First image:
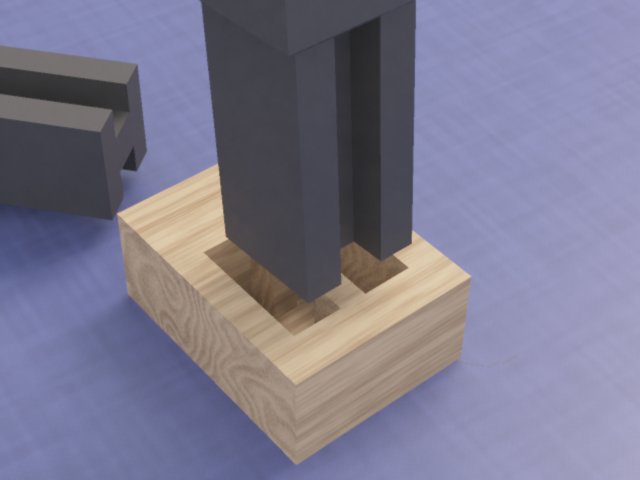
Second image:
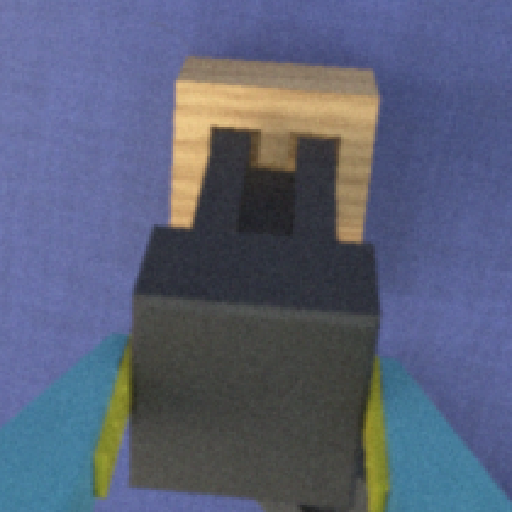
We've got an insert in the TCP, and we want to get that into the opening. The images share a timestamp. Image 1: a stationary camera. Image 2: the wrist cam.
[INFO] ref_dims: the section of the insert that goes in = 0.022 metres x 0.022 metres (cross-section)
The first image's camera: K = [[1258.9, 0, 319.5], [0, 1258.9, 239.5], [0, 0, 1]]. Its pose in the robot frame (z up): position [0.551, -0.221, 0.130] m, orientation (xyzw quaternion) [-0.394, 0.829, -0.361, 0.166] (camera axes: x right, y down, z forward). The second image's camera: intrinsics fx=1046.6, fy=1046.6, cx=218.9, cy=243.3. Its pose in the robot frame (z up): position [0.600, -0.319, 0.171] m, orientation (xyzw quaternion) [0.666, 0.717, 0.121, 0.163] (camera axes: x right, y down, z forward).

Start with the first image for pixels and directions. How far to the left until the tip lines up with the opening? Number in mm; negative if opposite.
2.1

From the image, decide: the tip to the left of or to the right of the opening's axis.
right

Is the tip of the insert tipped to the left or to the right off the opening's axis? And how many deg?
2° right

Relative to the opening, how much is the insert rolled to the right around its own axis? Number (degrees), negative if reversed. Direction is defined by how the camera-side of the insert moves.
0

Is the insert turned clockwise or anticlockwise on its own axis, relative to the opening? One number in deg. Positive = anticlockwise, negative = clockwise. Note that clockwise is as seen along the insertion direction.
0

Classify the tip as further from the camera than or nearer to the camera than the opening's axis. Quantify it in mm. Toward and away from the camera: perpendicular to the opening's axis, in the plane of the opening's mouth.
2.4 mm nearer

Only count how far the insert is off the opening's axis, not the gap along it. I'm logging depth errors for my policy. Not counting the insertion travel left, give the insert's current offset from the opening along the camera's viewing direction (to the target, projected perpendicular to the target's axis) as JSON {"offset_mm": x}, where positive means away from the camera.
{"offset_mm": -2.4}

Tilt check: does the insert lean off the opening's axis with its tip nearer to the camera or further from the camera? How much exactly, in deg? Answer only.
4° nearer

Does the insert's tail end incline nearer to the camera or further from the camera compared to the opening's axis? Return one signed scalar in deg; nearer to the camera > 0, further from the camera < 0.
-4

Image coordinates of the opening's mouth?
[305, 260]

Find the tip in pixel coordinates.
[318, 240]

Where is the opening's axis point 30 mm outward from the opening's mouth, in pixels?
[306, 121]

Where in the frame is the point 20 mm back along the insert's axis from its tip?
[313, 141]

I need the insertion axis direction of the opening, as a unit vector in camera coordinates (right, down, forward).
[-0.01, 0.73, 0.68]

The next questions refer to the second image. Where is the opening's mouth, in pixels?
[270, 192]

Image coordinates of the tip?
[270, 189]

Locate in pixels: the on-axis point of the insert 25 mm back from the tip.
[263, 251]

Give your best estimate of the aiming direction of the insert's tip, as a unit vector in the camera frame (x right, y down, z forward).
[0.09, -0.46, 0.88]

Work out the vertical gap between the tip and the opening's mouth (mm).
6.9

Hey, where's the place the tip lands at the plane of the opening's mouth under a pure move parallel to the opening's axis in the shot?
[271, 177]

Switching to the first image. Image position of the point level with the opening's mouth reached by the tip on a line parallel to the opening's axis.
[317, 269]

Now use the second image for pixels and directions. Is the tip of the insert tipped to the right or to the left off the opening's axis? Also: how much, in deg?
1° right
